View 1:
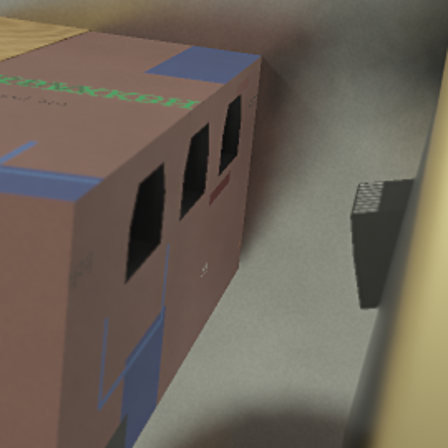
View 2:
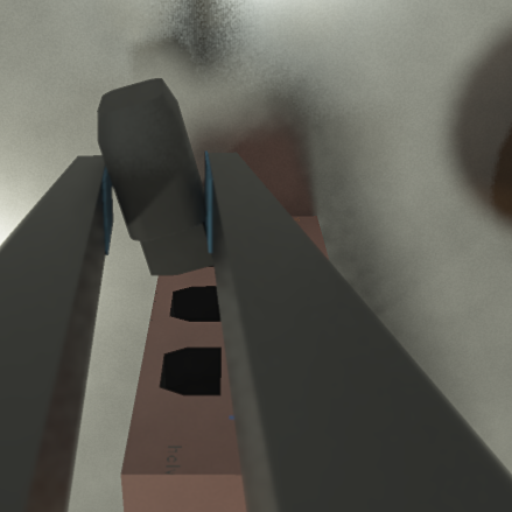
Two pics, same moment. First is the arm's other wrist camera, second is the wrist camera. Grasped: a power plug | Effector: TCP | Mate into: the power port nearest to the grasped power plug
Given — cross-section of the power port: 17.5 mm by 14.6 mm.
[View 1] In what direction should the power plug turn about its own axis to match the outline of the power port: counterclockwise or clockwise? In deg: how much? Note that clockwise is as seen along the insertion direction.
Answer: clockwise, 6°

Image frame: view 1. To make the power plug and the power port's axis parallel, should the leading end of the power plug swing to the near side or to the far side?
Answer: near side

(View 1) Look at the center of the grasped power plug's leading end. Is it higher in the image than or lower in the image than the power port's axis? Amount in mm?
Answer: higher, 0.5 mm

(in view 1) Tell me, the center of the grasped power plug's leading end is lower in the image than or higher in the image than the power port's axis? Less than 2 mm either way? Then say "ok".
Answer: ok

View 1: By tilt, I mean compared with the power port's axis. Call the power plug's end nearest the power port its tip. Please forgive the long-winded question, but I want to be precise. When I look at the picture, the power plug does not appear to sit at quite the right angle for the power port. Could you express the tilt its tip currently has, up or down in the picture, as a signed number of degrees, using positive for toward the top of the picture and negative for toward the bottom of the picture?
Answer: -12°

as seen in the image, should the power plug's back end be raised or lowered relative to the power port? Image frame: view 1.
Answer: it should be lowered.

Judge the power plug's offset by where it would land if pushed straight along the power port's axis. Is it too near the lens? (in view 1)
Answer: Yes

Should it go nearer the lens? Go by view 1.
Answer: No
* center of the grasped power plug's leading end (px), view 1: [359, 241]
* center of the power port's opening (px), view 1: [147, 218]
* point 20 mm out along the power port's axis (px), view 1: [281, 234]
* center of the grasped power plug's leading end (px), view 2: [181, 254]
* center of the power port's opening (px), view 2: [191, 370]
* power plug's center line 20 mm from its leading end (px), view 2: [157, 176]
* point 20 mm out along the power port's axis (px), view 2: [188, 298]
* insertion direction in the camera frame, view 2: [0.03, 0.96, 0.29]
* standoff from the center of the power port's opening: 32.0 mm
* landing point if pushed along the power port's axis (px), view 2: [187, 372]
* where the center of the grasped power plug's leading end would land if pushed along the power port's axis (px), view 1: [146, 214]

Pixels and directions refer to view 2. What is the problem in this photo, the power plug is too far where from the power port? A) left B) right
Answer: A

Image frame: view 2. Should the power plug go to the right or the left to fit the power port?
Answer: It should go to the right.

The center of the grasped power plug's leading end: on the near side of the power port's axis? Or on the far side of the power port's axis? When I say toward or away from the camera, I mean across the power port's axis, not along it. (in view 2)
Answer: near side

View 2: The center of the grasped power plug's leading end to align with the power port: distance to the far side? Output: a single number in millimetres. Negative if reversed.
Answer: 0.9
